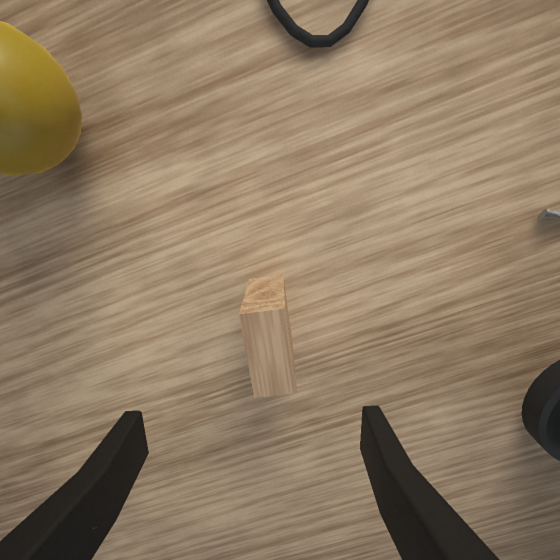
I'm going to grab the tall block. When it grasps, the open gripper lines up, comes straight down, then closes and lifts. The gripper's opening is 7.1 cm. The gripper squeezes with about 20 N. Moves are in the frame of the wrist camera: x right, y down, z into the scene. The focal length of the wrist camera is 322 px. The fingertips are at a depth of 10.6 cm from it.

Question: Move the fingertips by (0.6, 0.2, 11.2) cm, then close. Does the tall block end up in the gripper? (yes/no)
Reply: yes

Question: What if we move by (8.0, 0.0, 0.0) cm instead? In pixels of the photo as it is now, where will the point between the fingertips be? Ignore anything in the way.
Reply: (496, 432)

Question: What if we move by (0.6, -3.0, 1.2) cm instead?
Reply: (271, 334)

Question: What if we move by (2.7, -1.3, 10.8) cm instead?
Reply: (307, 334)
